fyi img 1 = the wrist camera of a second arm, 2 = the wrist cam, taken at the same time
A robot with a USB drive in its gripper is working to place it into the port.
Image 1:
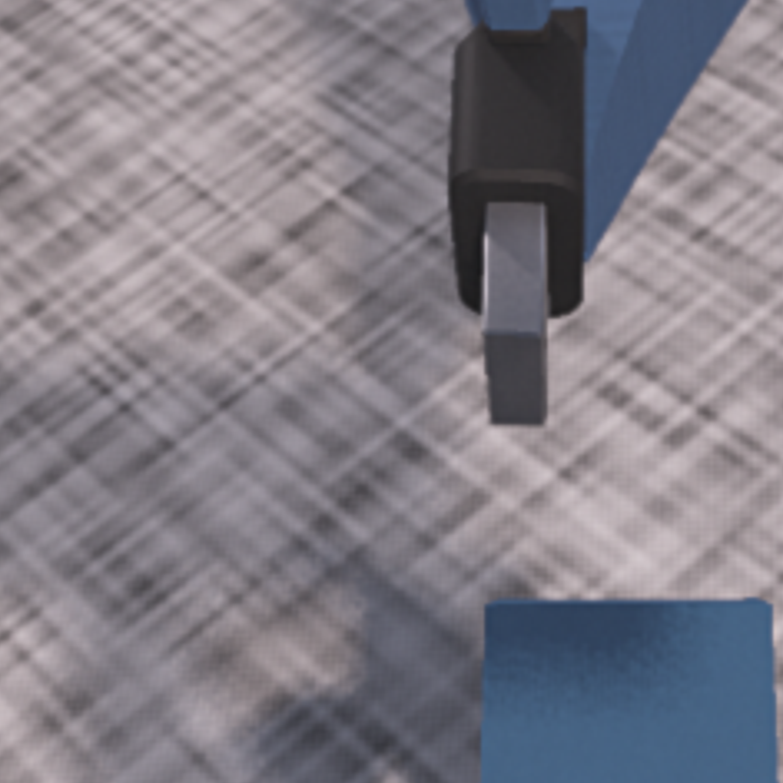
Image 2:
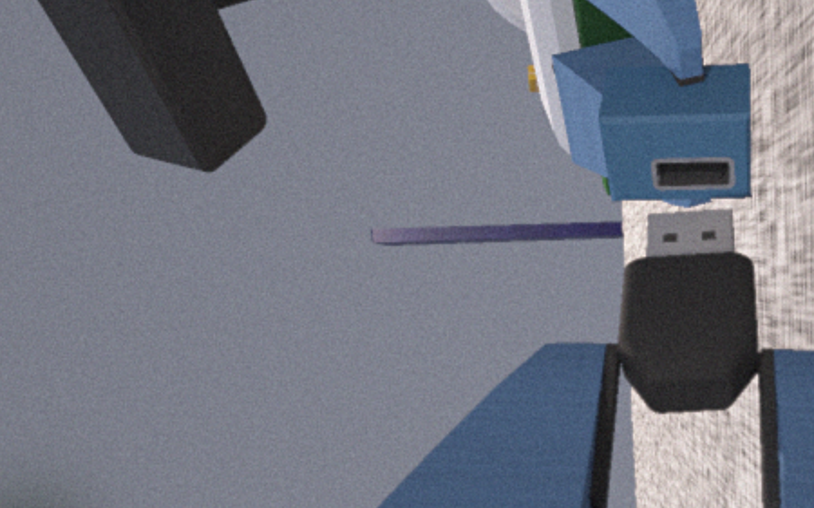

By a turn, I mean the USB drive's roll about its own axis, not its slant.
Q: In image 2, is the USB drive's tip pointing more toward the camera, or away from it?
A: Away

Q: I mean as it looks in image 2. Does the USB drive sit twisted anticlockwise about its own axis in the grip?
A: Yes

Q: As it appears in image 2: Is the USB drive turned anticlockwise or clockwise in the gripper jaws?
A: Anticlockwise
